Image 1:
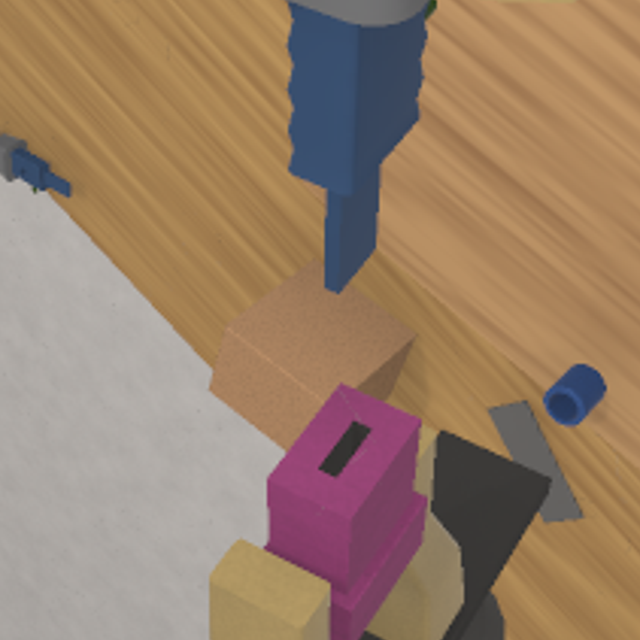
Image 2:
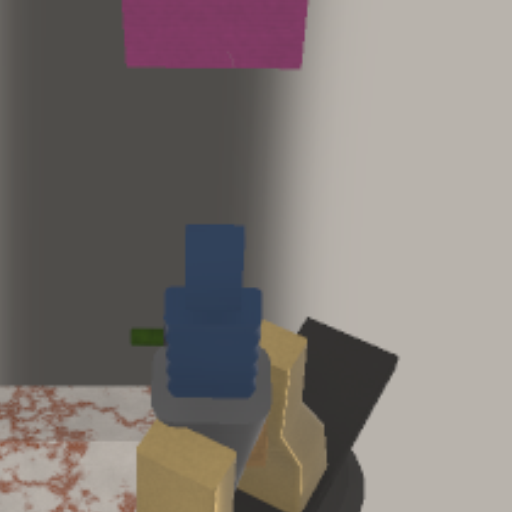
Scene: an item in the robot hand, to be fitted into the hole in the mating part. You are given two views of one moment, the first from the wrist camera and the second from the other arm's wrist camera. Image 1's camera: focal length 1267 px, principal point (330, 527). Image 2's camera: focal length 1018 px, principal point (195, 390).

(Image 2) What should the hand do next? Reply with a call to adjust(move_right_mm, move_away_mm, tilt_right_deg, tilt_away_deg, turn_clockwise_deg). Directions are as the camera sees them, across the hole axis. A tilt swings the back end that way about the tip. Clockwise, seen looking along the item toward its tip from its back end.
adjust(-0.5, 0.0, 0, 0, 0)

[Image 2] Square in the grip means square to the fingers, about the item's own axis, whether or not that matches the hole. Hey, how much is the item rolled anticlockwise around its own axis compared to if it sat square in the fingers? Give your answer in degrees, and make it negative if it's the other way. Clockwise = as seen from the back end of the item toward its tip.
-28.2

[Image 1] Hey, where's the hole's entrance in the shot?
(345, 448)

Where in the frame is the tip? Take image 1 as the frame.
(350, 269)

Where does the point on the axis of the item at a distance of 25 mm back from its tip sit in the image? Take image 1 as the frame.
(360, 35)

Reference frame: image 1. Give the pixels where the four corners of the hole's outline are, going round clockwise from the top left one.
(353, 420), (372, 428), (336, 478), (317, 468)

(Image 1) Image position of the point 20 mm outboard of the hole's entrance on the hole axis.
(350, 325)

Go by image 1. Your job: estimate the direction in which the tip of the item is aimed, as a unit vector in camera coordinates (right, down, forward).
[-0.02, 0.57, 0.82]

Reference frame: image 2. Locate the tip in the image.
(215, 229)

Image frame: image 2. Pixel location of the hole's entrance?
(214, 31)

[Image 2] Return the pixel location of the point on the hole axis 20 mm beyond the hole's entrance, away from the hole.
(212, 180)

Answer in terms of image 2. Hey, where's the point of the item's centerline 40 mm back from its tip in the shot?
(210, 409)

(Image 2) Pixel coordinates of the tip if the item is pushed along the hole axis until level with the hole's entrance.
(219, 31)

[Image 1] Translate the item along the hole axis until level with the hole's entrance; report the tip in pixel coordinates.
(343, 451)
